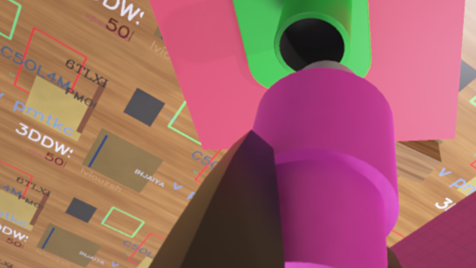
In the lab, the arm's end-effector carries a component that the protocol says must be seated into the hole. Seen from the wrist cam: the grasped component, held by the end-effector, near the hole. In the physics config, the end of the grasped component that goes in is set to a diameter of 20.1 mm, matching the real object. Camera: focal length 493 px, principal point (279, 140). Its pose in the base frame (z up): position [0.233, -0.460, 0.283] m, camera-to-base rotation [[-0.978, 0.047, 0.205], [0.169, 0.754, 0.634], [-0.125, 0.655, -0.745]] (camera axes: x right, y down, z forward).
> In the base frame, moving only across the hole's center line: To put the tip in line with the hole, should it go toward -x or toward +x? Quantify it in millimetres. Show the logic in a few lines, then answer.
Move to the right ≈ -6.1 mm, along [-0.98, 0.22, 0.00]
Move further from the camera ≈ -4.2 mm, along [0.22, 0.98, 0.00]
x: -6.1 × -0.98 + -4.2 × 0.22 = 5.1 mm
=> 5.1 mm +x
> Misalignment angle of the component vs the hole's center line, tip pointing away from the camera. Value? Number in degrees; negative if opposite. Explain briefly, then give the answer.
If it were straight, the component would be seen about 35° from end-on
It's seen about 35° from end-on
Its tail end leans 35 - 35 = 0°
=> 0
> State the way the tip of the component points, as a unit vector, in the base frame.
[0.00, 0.00, -1.00]
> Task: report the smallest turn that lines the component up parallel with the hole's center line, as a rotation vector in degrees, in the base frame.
[0, 0, 0]
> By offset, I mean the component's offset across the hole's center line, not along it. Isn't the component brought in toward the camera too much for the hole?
No
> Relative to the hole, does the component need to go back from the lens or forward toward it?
Forward toward the lens, 4.2 mm.
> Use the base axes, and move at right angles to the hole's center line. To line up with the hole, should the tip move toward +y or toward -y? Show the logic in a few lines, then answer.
Move to the right ≈ -6.1 mm, along [-0.98, 0.22, 0.00]
Move further from the camera ≈ -4.2 mm, along [0.22, 0.98, 0.00]
y: -6.1 × 0.22 + -4.2 × 0.98 = -5.5 mm
=> -y
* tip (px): (327, 88)
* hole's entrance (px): (311, 48)
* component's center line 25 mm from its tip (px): (321, 144)
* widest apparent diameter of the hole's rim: 66 px
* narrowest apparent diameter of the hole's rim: 57 px
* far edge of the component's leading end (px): (323, 113)
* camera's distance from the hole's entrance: 15.8 cm
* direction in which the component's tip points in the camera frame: [0.12, -0.65, 0.75]
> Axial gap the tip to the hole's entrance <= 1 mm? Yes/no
no
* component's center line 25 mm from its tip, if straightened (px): (321, 144)
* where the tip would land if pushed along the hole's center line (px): (329, 61)
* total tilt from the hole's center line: 0°
